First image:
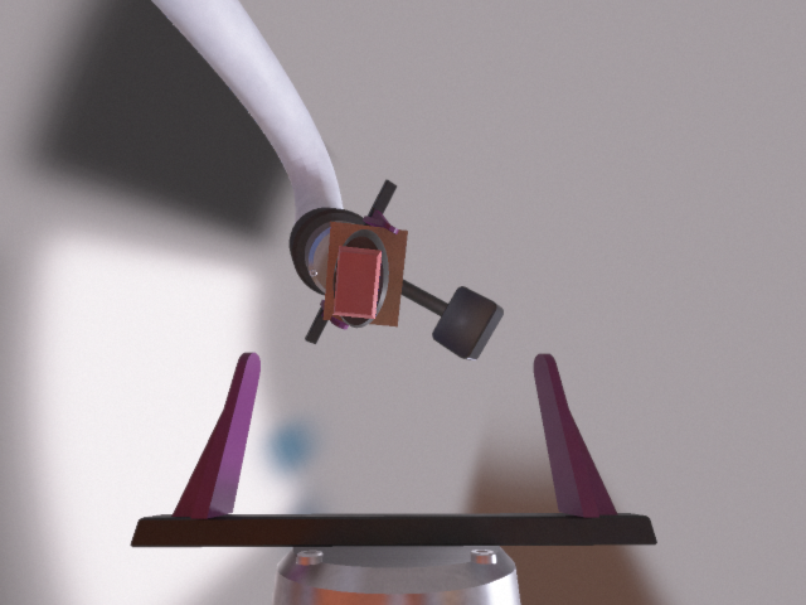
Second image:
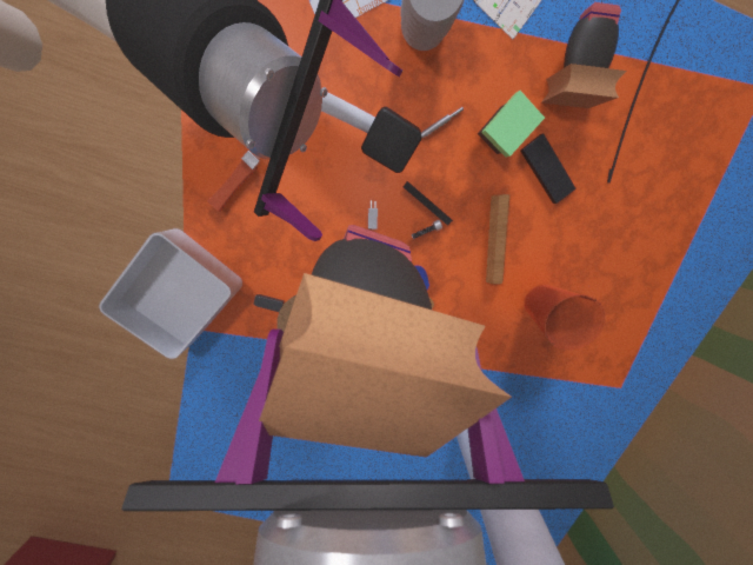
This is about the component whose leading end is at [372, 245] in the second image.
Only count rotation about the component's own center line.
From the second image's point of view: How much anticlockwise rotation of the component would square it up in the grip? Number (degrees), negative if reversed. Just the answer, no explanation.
+22
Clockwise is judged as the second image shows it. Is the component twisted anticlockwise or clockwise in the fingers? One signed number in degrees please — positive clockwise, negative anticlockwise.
+22
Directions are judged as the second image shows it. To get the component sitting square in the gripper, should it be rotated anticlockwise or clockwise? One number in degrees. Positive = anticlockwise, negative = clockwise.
+22
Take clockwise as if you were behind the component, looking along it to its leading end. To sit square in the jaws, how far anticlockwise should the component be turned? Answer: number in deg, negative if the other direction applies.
+22
